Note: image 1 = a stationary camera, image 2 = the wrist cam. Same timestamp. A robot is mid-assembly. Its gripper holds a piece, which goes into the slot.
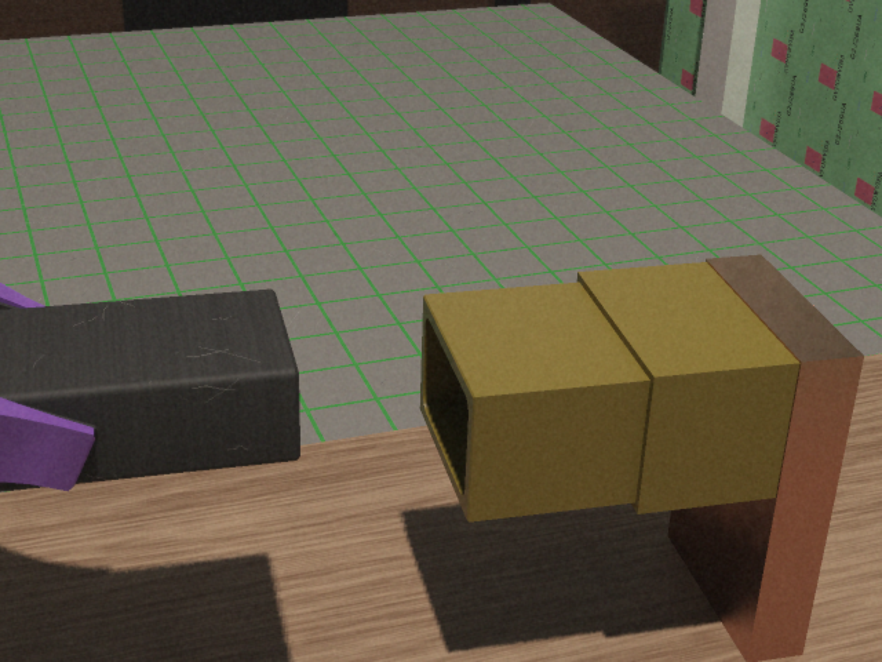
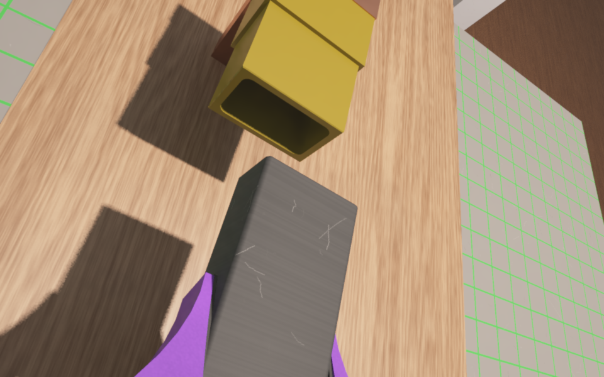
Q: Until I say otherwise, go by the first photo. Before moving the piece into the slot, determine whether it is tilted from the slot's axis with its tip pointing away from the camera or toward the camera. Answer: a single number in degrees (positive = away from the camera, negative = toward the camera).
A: 0

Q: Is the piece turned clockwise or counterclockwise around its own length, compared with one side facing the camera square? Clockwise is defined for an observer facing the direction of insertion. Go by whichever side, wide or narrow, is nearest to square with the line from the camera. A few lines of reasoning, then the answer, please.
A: Across its tip, its midline runs from [286, 329] to [288, 412]
Square to the camera, that would run from [283, 323] to [291, 419]
So it's rolled about 30° clockwise
Answer: clockwise

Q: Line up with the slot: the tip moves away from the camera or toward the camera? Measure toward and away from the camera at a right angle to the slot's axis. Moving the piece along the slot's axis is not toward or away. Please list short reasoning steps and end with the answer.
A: The first photo: tip at [287, 371], slot at [444, 403]
The second photo: tip at [298, 191], slot at [274, 120]
Let g be the gap along the axis, d the offset away from the first photo's camera, and s the offset downward in the first photo
s ≈ -11.0 mm
In the first photo it looks 34.3 mm out along the axis: 0.98 g + 0.22 d = 34.3
In the second photo it looks 16.5 mm across the axis (right is positive): -0.98 d + 0.21 s = 16.5
Solving: g = 39.3 mm, d = -19.2 mm
Answer: away

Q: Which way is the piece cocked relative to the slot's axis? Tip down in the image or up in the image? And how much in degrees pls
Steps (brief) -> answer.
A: Tip at [287, 371]
50 mm back along its center line: [57, 392]
If it were straight, that would be at [57, 392]
The difference has a component of 0.3 px down in the image
At about 4.62 px/mm, that's 0.3 / 4.62 = 0.1 mm
Its back end leans asin(0.1 / 50) = 0° that way
Answer: 0°
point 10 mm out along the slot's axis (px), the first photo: [404, 407]
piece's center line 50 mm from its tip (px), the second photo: [262, 326]
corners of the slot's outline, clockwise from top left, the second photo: [245, 75], [333, 132], [298, 156], [217, 108]
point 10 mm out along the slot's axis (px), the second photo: [268, 137]
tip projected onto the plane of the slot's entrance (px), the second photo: [319, 112]
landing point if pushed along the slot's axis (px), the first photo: [457, 356]
